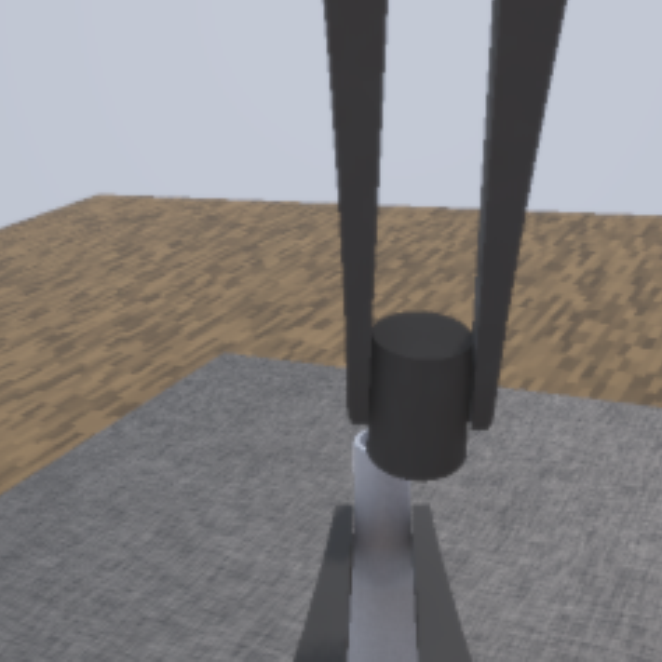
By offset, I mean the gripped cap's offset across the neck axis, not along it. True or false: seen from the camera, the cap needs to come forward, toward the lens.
False
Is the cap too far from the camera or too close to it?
Too close to the camera, by 20 mm.
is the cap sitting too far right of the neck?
yes
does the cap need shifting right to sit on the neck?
no
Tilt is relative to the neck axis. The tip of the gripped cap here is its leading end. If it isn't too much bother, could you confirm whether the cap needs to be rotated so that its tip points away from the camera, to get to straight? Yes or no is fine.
No
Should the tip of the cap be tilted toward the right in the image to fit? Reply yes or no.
yes
